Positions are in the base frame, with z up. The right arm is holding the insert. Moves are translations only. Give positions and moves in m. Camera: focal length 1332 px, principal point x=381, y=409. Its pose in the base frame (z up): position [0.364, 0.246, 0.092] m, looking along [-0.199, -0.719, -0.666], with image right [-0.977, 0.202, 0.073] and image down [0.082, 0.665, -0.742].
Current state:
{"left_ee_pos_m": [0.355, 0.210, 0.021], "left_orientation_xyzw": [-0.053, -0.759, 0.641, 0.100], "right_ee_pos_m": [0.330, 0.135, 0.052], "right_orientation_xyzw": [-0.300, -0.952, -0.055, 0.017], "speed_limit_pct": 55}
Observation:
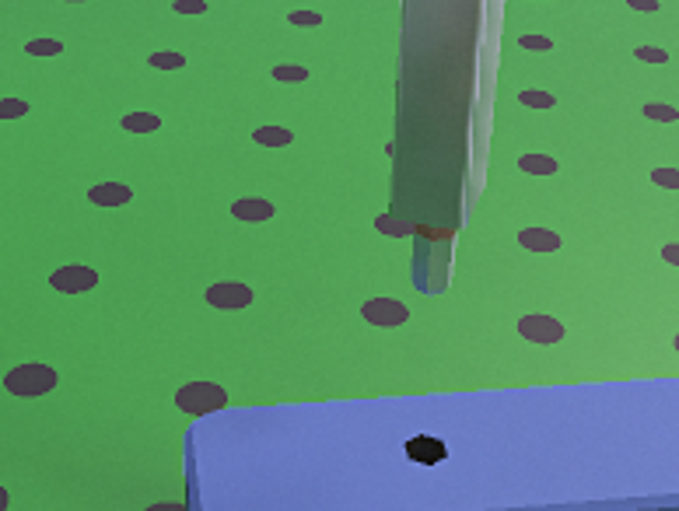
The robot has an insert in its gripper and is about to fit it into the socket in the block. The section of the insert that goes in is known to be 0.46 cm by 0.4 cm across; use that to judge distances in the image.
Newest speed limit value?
55%

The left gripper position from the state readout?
[0.355, 0.210, 0.021]

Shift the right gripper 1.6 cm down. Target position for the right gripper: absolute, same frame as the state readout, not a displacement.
[0.330, 0.135, 0.036]

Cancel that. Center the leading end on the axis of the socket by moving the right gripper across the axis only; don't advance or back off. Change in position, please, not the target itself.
[-0.002, 0.001, 0.000]
